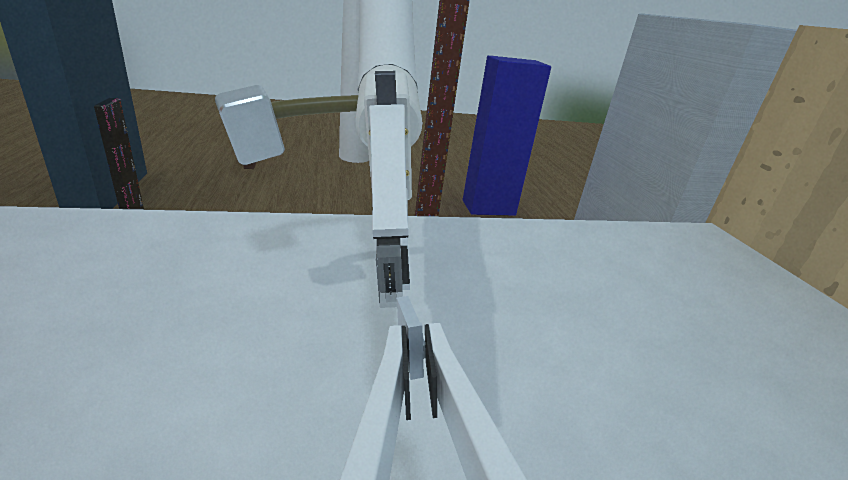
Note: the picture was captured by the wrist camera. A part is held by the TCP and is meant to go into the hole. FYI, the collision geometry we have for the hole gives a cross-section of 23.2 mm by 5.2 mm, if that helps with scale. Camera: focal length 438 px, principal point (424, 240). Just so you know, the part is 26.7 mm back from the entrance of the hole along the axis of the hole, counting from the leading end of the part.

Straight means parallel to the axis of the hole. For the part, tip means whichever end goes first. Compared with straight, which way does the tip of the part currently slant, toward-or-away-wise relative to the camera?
Away from the camera
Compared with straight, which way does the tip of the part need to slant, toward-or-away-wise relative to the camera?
Toward the camera
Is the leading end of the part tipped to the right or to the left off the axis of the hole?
Left
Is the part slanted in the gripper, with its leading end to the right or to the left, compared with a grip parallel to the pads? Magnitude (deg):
9.9° left
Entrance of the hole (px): (390, 283)
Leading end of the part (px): (403, 319)
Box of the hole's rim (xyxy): [383, 262, 396, 302]
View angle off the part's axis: 33.9°
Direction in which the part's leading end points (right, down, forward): [-0.24, -0.36, 0.90]
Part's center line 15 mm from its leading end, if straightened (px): (404, 343)
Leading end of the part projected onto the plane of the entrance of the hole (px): (401, 283)
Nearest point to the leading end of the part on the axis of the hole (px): (390, 318)
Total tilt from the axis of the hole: 12.8°
